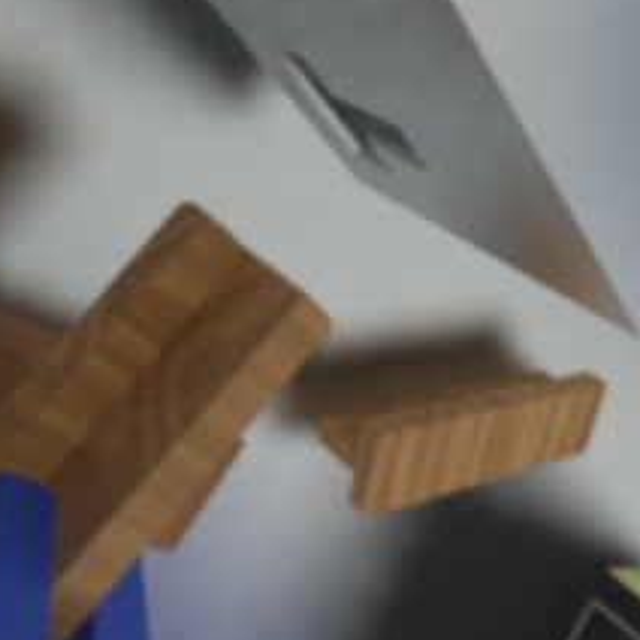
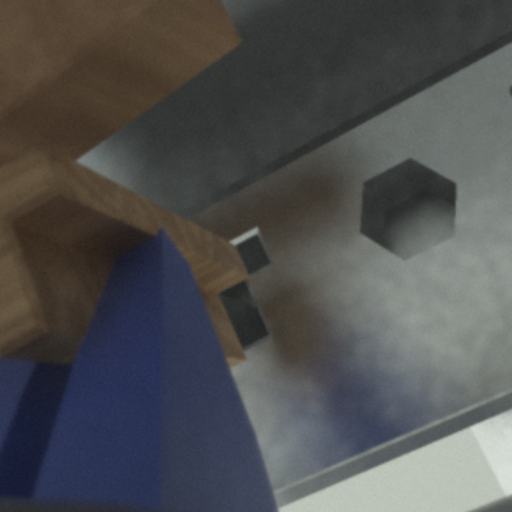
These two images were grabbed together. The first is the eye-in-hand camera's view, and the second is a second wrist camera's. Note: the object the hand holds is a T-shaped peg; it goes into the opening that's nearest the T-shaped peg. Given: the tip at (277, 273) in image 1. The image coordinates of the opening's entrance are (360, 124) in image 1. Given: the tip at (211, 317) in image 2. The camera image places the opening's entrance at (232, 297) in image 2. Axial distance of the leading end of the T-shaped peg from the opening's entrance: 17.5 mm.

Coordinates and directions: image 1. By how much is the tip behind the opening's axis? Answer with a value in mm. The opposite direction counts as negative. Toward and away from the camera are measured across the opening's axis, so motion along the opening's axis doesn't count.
-4.4

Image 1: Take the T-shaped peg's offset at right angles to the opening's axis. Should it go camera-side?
No.
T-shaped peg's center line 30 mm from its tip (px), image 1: (72, 511)
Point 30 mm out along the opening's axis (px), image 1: (168, 346)
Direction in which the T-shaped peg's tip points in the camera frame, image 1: [0.64, -0.76, 0.07]
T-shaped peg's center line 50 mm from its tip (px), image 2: (35, 272)
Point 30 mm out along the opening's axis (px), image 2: (164, 273)
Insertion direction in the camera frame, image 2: [0.39, 0.21, 0.90]
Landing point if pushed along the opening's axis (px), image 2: (246, 327)
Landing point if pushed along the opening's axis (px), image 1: (392, 139)

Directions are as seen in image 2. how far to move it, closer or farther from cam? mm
farther, 3.8 mm

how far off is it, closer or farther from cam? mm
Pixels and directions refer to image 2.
closer, 3.8 mm
